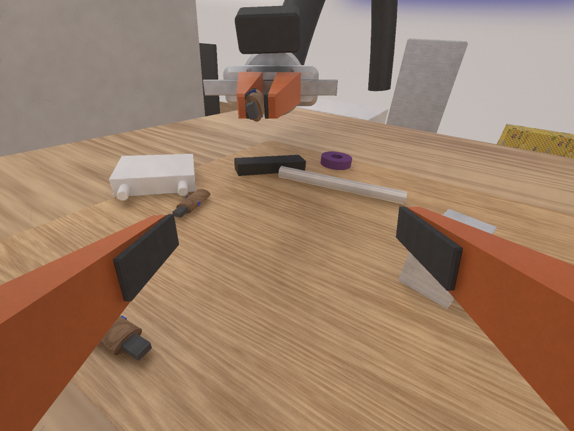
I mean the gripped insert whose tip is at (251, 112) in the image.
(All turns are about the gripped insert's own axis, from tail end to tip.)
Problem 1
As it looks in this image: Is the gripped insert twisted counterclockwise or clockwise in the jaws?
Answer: Counterclockwise
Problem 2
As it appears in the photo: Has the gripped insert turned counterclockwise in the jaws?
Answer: Yes
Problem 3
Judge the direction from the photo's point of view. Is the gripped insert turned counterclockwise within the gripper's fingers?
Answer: Yes
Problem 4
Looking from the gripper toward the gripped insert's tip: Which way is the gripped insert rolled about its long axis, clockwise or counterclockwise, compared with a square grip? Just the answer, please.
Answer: Clockwise
